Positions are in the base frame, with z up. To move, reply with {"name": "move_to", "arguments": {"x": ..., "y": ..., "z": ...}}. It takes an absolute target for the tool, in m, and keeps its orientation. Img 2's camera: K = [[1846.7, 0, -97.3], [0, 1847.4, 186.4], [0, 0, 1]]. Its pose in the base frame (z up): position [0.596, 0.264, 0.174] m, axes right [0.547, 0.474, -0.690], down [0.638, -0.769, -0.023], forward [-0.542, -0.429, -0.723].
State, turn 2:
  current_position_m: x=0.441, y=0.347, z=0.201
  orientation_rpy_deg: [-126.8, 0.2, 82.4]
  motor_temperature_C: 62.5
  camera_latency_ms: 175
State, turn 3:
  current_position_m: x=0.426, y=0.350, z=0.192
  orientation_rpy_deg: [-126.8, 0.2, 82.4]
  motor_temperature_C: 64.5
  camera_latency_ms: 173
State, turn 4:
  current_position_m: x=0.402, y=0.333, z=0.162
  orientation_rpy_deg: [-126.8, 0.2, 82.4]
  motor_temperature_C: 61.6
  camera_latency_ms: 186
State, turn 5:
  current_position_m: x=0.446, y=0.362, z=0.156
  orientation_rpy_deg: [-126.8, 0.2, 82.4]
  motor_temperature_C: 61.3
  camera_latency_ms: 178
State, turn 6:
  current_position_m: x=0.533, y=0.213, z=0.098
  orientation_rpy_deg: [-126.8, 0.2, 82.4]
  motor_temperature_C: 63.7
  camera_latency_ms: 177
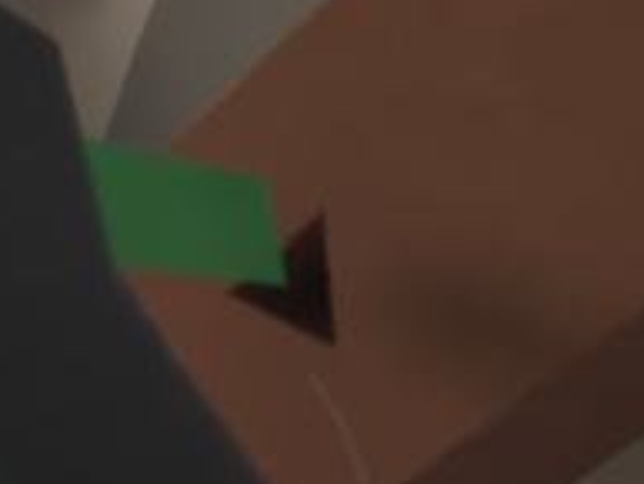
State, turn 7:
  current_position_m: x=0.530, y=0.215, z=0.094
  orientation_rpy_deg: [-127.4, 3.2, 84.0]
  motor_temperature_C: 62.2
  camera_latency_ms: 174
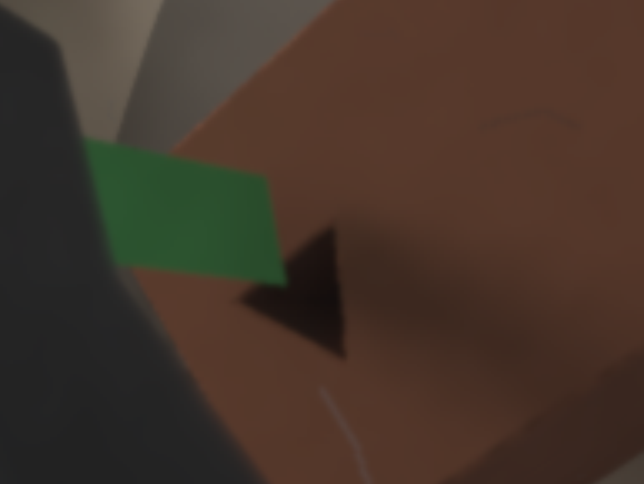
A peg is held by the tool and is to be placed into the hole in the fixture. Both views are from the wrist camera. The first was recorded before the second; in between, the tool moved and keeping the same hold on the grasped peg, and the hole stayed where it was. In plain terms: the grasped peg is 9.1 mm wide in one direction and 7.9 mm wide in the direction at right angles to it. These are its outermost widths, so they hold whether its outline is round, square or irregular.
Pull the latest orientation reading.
[-127.4, 3.2, 84.0]
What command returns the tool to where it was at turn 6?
{"name": "move_to", "arguments": {"x": 0.533, "y": 0.213, "z": 0.098}}
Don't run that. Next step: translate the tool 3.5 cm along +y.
{"name": "move_to", "arguments": {"x": 0.530, "y": 0.250, "z": 0.094}}
